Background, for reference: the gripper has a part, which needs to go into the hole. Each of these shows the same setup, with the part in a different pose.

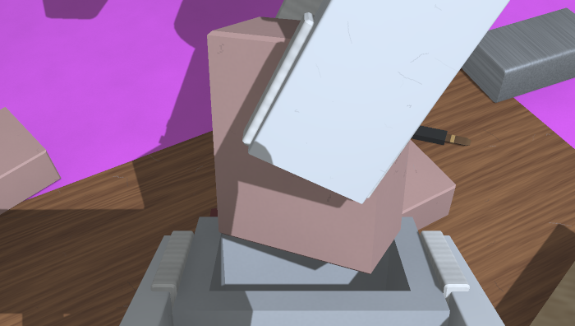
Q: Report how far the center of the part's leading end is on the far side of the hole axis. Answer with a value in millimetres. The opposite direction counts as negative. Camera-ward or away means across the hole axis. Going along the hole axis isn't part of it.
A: 5
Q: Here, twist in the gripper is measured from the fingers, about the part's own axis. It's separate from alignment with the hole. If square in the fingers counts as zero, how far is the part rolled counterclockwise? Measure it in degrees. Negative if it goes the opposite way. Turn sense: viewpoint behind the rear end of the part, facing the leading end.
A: -27
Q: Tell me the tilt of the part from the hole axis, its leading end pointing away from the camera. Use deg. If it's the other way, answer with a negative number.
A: 0
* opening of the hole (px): [308, 257]

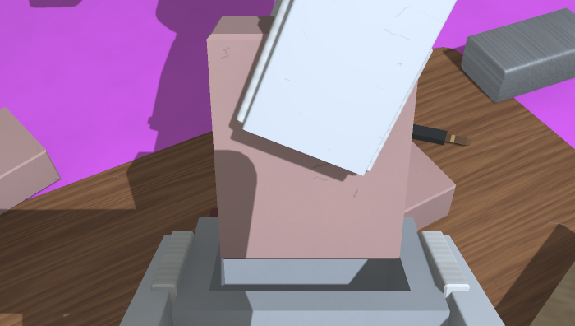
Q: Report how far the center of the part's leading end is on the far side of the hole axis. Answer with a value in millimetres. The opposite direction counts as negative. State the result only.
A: 0
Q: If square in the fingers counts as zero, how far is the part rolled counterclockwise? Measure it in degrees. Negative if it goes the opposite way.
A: 0
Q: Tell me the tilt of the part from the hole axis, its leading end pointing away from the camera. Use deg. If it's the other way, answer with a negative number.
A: 0
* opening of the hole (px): [308, 257]

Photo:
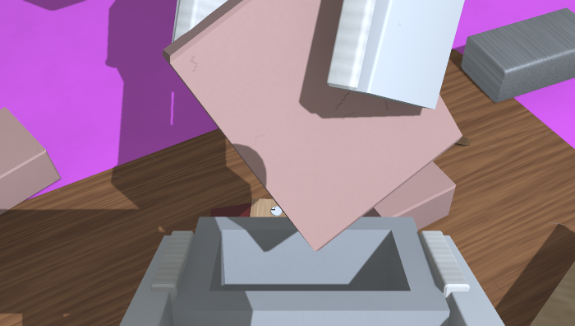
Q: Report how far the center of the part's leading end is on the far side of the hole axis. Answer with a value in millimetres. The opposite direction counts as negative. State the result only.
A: 1
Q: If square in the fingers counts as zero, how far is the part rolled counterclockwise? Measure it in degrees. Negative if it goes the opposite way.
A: -26
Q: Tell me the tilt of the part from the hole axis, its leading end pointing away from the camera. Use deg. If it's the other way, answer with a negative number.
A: 5
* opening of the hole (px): [308, 257]

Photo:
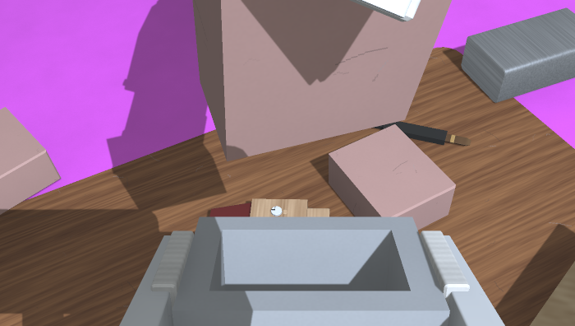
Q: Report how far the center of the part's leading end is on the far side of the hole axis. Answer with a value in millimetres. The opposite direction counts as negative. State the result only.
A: 2
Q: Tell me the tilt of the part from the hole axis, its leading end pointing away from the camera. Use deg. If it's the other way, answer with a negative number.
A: 32
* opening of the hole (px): [308, 257]

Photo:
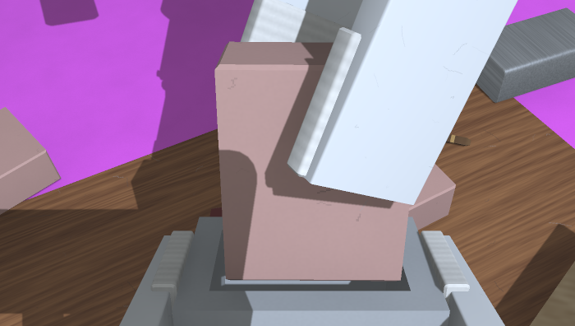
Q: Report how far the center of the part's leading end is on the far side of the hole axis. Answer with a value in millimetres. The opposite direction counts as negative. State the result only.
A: 0
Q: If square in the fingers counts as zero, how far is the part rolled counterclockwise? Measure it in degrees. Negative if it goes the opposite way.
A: -24
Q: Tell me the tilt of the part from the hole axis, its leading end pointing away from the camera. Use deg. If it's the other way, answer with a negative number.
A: 0
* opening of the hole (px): [308, 257]

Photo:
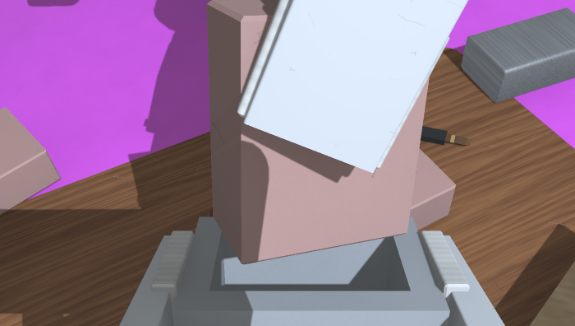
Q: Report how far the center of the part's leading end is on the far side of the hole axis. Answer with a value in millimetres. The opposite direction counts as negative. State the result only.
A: -2
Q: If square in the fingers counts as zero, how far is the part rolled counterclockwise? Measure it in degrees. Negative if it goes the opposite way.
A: 22
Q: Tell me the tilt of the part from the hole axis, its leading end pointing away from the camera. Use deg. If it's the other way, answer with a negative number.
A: -1
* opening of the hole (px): [308, 257]

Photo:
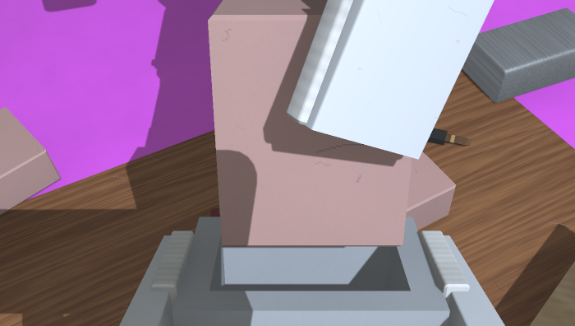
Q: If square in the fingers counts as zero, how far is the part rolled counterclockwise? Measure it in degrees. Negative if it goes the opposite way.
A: -25
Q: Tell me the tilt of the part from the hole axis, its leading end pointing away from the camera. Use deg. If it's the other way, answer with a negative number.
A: 0
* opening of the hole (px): [308, 257]

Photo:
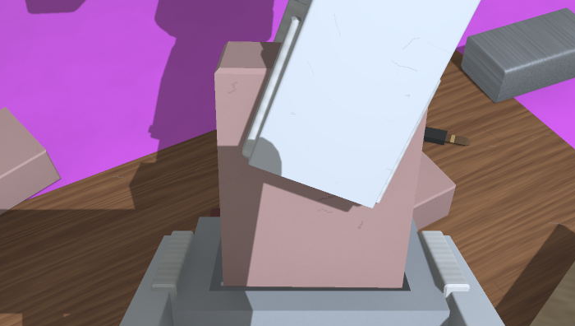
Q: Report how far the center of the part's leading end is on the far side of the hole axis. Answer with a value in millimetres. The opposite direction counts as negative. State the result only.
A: -3
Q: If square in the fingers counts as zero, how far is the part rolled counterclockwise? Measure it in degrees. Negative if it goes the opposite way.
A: 0
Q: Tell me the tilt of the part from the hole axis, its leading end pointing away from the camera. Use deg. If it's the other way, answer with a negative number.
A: 2
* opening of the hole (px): [308, 257]
